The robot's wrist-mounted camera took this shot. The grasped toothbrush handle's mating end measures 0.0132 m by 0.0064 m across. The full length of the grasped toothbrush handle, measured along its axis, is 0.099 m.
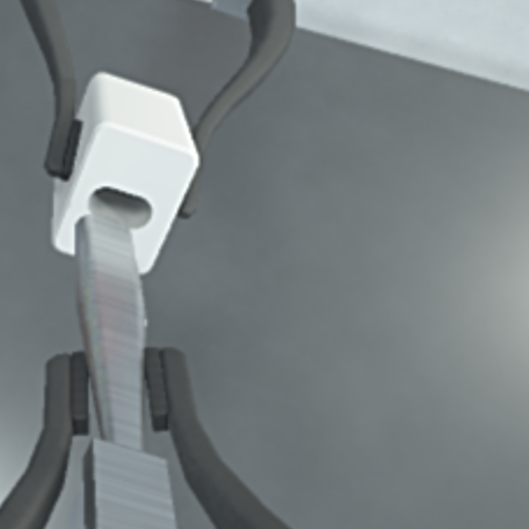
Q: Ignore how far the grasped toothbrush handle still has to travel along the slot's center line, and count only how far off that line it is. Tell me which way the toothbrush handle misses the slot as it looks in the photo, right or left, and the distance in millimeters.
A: Left, 4 millimeters
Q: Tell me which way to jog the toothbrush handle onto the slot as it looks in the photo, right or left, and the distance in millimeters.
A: Right, 4 millimeters
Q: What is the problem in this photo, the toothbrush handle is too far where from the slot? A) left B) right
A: A
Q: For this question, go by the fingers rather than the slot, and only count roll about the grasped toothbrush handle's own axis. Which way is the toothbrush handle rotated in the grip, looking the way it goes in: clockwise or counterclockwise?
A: clockwise
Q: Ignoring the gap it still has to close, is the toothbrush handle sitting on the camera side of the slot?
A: Yes
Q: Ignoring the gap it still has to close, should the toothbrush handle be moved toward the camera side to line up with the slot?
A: No
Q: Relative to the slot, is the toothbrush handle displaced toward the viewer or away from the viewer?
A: Toward the viewer
